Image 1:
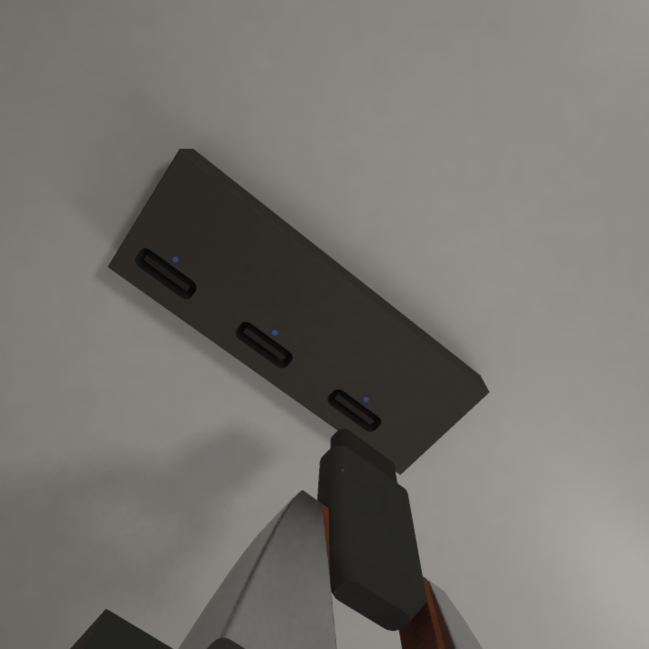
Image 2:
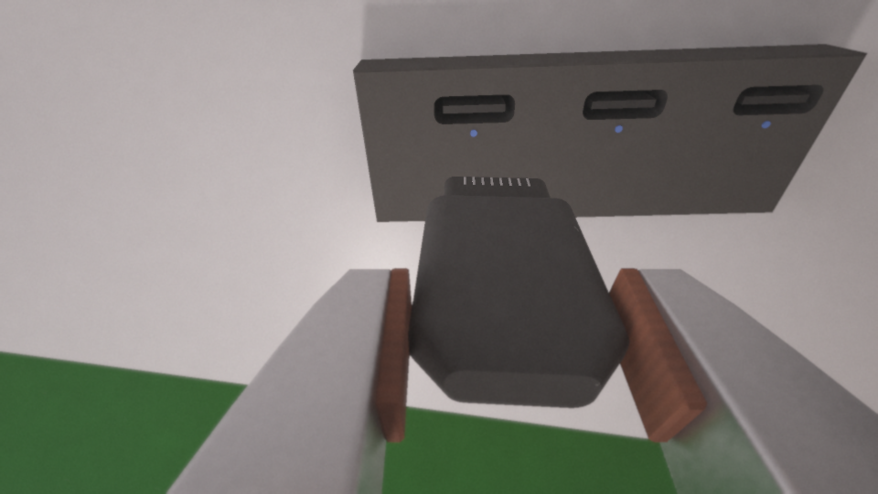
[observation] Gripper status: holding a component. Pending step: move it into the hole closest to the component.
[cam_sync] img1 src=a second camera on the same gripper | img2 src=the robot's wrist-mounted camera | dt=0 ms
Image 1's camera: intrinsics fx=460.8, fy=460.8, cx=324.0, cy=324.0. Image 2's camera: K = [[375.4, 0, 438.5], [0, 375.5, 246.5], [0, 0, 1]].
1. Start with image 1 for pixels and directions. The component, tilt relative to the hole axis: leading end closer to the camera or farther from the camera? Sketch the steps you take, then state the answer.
Leading end at (362, 452)
30 mm back along its center line: (367, 532)
If it were straight, that would be at (364, 528)
The difference has a component of 4.1 px farther from the camera
At about 3.2 px/mm, that's 4.1 / 3.2 = 1.3 mm
Its back end leans asin(1.3 / 30) = 2° that way, so its leading end points closer to the camera
So: closer

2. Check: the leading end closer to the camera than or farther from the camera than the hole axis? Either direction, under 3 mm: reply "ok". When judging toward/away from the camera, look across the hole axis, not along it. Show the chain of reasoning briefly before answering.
Image 1: leading end at (362, 452), hole at (354, 410)
Image 2: leading end at (494, 191), hole at (474, 109)
Let g be the gap along the axis, d the offset away from image 1's camera, and s the offset to the right in image 1
s ≈ 2.8 mm
In image 1 it looks 12.4 mm out along the axis: 0.52 g + 0.85 d - 0.01 s = 12.4
In image 2 it looks 17.7 mm out along the axis: 0.31 g - 0.86 d + 0.41 s = 17.7
Solving: g = 34.8 mm, d = -6.7 mm
So: closer

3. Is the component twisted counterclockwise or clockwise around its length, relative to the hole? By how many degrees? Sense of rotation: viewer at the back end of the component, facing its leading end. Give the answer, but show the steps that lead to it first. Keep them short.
Across its leading end, its midline runs from (334, 432) to (390, 472)
Matched to the hole, that would run from (334, 433) to (390, 471)
So it's rolled about 2° clockwise
So: 2° clockwise

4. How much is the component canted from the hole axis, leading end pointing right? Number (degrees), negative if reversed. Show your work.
Leading end at (362, 452)
30 mm back along its center line: (367, 532)
If it were straight, that would be at (364, 528)
The difference has a component of 3.7 px right
At about 4.13 px/mm, that's 3.7 / 4.13 = 0.9 mm
Its back end leans asin(0.9 / 30) = 2° that way, so its leading end points left
So: -2
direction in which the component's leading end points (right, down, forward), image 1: [0.04, -0.39, 0.92]
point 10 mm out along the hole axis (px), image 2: (476, 121)
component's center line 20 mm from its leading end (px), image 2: (501, 244)
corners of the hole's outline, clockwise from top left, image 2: (433, 96), (516, 94), (513, 122), (434, 124)
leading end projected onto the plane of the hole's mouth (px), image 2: (480, 133)
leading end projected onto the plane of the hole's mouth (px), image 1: (362, 395)

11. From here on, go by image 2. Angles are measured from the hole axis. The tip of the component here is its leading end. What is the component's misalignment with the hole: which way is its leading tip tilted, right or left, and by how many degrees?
Right, 3 degrees

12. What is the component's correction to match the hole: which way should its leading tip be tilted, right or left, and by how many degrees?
Left, 3 degrees
